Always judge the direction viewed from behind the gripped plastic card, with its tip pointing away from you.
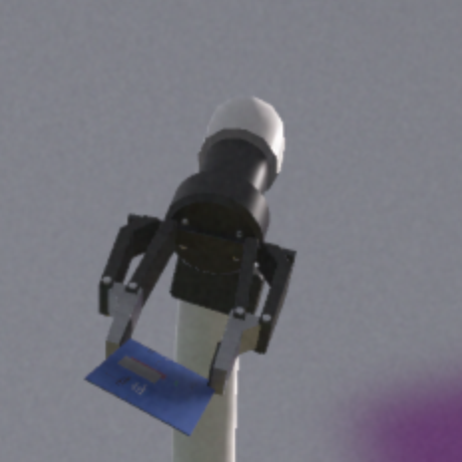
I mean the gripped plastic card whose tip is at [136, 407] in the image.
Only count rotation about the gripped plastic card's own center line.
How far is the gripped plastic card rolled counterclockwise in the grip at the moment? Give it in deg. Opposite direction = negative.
14
